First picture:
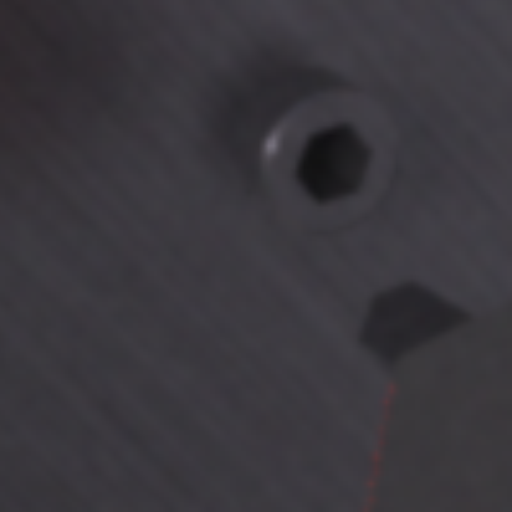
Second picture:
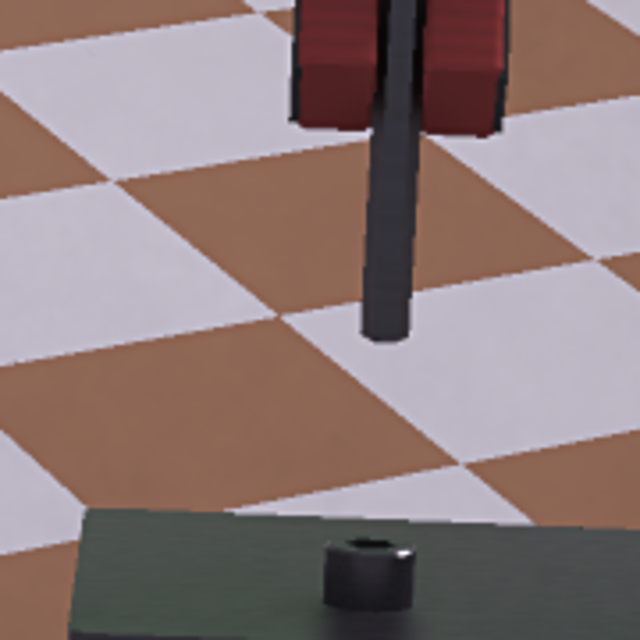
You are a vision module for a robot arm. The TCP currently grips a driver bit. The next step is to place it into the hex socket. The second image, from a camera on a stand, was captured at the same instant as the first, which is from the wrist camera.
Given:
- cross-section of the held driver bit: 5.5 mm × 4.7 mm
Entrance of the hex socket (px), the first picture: [333, 163]
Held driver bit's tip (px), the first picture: [397, 323]
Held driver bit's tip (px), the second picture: [384, 338]
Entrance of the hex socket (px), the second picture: [370, 544]
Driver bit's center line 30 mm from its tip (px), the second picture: [399, 73]
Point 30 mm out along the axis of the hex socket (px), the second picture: [384, 276]
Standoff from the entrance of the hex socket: 22.2 mm
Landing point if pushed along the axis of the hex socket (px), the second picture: [374, 535]
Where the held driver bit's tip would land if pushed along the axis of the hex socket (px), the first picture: [273, 215]
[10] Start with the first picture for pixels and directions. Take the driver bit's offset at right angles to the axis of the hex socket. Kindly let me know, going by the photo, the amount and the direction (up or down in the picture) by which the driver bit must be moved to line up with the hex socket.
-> Up, 2.9 mm
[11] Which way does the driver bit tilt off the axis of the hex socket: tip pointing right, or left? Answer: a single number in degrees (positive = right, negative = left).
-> -3
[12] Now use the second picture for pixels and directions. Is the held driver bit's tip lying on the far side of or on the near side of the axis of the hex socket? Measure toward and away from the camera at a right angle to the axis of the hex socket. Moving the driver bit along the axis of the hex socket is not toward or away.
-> Far side
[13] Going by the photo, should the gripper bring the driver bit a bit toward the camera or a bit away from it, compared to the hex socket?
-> A bit toward the camera, 5.2 mm.
